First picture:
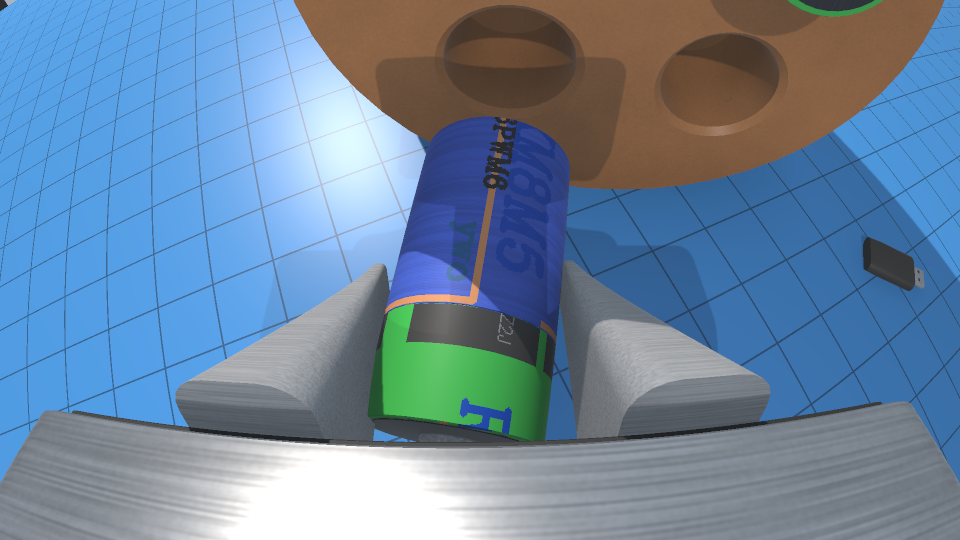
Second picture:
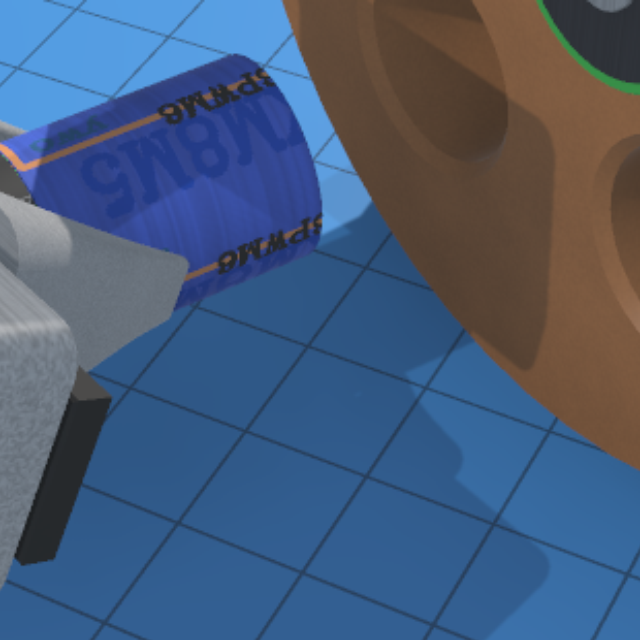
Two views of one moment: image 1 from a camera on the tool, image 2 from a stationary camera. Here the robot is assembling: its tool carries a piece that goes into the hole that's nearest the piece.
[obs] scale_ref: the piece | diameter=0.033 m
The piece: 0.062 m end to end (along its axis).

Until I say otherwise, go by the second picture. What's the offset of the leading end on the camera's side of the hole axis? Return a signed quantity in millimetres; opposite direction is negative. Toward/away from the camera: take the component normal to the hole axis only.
-4
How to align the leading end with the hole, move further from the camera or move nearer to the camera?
nearer
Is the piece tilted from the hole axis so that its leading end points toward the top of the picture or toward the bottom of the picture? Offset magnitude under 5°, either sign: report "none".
none
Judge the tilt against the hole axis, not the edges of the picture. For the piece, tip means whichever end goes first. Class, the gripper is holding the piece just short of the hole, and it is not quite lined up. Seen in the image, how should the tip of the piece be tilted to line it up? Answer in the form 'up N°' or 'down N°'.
up 3.0°
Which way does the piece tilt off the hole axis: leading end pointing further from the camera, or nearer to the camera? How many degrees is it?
nearer, 3.5°
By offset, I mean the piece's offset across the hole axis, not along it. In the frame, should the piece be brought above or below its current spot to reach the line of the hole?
Above
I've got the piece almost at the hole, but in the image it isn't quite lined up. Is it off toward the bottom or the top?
bottom
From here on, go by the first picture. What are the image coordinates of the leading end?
(497, 166)
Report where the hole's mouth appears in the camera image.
(509, 66)
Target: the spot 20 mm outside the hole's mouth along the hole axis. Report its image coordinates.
(506, 121)
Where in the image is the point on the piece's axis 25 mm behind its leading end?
(481, 262)
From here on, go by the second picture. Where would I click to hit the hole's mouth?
(429, 64)
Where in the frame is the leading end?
(269, 155)
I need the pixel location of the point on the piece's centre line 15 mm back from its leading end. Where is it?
(184, 189)
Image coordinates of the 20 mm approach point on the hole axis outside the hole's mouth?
(327, 112)
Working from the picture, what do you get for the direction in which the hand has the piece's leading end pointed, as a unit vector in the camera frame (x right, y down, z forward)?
[0.87, -0.40, 0.29]
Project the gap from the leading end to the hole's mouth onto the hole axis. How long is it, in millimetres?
30 mm
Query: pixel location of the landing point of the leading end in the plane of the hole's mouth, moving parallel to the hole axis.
(422, 83)
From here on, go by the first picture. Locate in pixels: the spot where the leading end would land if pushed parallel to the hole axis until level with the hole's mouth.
(503, 79)
